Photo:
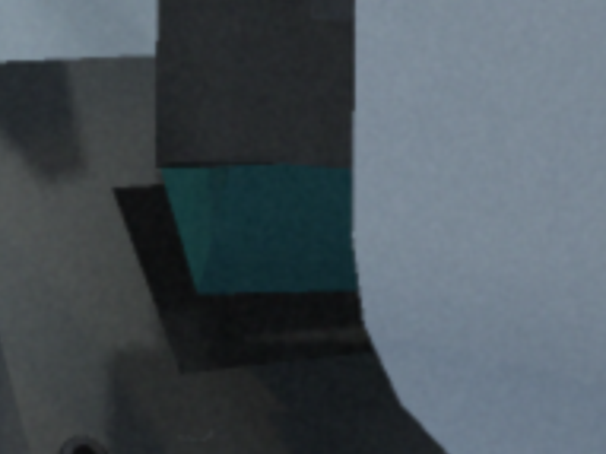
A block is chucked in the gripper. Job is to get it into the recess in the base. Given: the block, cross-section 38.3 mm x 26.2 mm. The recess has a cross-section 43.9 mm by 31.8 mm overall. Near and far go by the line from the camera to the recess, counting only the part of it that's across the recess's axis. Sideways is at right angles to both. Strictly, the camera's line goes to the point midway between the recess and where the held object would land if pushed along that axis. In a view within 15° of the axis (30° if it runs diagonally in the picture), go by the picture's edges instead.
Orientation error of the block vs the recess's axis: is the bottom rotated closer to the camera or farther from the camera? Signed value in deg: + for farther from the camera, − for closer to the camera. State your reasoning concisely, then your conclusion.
Bottom at (314, 222)
10 mm back along its center line: (332, 165)
If it were straight, that would be at (336, 169)
The difference has a component of 2.9 px farther from the camera
At about 5.02 px/mm, that's 2.9 / 5.02 = 0.6 mm
Its tail end leans asin(0.6 / 10) = 3° that way, so its bottom points closer to the camera
Answer: -3
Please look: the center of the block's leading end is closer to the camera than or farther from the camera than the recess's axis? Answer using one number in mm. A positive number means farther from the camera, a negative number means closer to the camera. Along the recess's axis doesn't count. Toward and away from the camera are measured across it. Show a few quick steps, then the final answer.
Bottom at (314, 222), recess at (298, 261)
Gap along the axis ≈ 3.0 mm
Pushed straight in, it lands at (308, 237)
Its miss has a component of 25.8 px farther from the camera
Scale that way ≈ 5.14 px/mm
Offset = 25.8 / 5.14 = 5.0 mm
Answer: 5.0
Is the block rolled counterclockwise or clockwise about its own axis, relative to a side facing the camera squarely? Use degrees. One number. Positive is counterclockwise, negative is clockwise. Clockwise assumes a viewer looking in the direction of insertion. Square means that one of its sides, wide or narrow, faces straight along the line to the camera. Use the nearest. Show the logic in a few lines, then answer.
Across its bottom, its midline runs from (176, 224) to (446, 221)
Square to the camera, that would run from (178, 180) to (454, 265)
So it's rolled about 27° counterclockwise
Answer: 27
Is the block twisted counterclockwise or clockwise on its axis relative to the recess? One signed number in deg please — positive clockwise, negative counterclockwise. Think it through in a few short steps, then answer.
Across its bottom, its midline runs from (176, 224) to (446, 221)
Matched to the recess, that would run from (180, 235) to (440, 210)
So it's rolled about 7° clockwise
Answer: 7
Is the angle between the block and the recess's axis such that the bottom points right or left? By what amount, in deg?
right, 4°
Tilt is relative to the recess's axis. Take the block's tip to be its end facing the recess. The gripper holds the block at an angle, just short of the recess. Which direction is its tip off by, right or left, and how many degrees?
Right, 4 degrees
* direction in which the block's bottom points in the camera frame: [-0.12, 0.74, 0.66]
